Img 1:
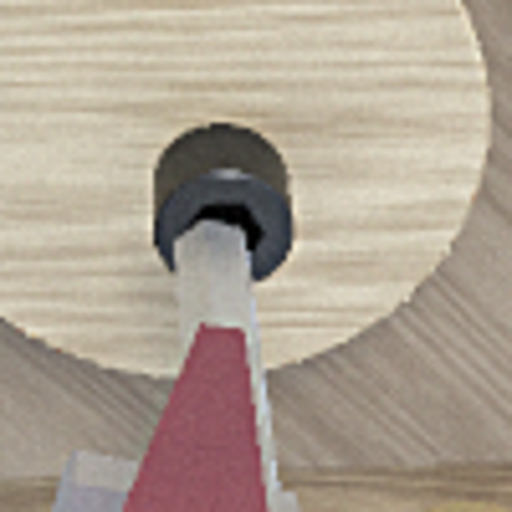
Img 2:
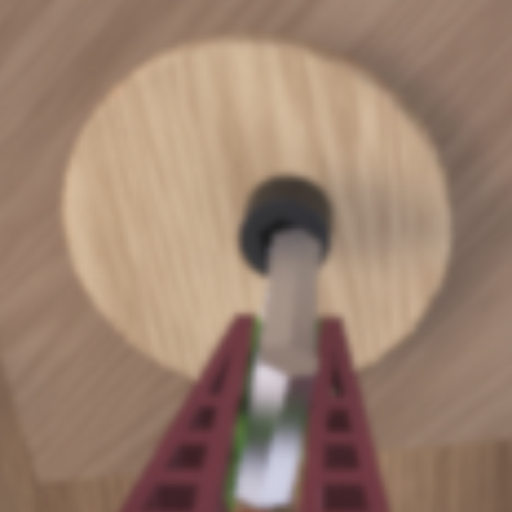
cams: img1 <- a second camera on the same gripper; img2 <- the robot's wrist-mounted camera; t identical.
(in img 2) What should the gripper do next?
Twist the held object 18° anticlockwise, as seen from its tail end. Shift the held object 2.2 mm to the left and 0.9 mm toward the viewer. Then guide it straight in.
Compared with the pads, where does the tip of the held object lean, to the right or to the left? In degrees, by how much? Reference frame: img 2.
2° left
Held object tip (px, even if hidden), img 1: [211, 249]
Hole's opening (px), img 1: [224, 234]
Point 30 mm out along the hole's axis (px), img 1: [234, 383]
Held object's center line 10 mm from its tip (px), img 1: [216, 297]
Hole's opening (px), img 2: [284, 242]
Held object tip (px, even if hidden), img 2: [295, 250]
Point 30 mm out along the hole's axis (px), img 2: [269, 323]
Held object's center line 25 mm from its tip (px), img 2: [289, 312]
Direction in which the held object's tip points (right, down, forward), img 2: [-0.11, -0.44, 0.89]
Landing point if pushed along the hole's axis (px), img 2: [295, 249]
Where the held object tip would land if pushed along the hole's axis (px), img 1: [211, 247]
